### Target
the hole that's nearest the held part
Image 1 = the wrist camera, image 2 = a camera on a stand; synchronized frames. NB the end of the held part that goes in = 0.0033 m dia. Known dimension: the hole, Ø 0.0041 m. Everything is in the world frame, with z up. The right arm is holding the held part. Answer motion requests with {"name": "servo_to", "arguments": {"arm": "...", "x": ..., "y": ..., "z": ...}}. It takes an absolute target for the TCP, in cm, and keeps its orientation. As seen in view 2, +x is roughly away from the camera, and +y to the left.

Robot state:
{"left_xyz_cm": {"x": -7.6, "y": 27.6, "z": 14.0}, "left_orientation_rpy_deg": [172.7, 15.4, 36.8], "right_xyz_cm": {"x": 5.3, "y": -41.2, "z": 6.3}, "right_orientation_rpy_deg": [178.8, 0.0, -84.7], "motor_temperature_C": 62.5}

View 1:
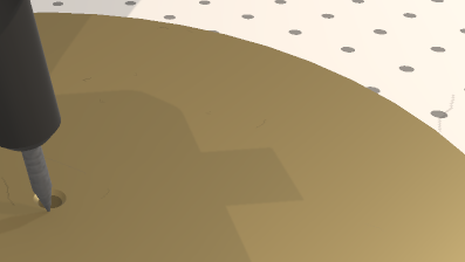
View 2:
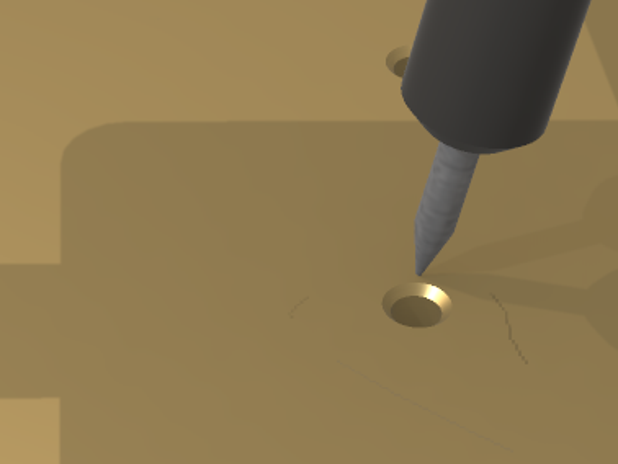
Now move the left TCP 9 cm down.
{"name": "servo_to", "arguments": {"arm": "left", "x": -7.6, "y": 27.6, "z": 5.0}}
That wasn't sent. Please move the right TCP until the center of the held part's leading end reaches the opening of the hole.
{"name": "servo_to", "arguments": {"arm": "right", "x": 4.9, "y": -41.2, "z": 6.3}}
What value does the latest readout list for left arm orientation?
[172.7, 15.4, 36.8]
